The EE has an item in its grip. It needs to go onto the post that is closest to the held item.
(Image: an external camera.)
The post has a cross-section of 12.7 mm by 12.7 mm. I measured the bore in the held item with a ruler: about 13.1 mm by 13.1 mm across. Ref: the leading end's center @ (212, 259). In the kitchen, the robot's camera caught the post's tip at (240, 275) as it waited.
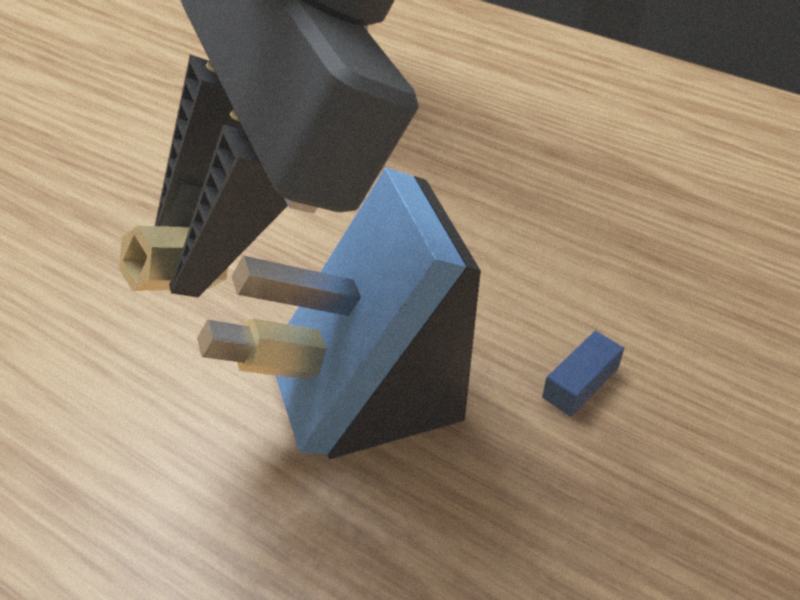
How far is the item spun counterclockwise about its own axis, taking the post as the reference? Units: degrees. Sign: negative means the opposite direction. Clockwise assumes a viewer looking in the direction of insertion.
2

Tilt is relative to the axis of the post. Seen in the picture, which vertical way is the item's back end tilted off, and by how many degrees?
Down, 10°

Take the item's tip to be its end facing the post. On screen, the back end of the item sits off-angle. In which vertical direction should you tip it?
Up

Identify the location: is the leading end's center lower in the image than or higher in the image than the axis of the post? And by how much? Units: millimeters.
Higher, 4 mm

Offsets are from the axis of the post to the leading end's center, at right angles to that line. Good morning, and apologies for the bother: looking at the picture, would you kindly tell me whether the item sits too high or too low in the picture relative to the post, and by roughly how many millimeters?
Too high, by 4 mm

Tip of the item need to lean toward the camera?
Yes

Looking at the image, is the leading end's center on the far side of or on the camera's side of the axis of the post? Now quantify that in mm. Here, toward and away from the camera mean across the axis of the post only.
Far side, 1 mm

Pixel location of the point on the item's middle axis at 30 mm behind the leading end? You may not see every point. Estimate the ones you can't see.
(148, 258)

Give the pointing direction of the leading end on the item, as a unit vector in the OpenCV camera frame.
[0.67, -0.03, 0.74]

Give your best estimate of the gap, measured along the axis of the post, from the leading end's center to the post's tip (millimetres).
13 mm

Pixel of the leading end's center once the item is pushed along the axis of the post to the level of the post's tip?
(241, 265)
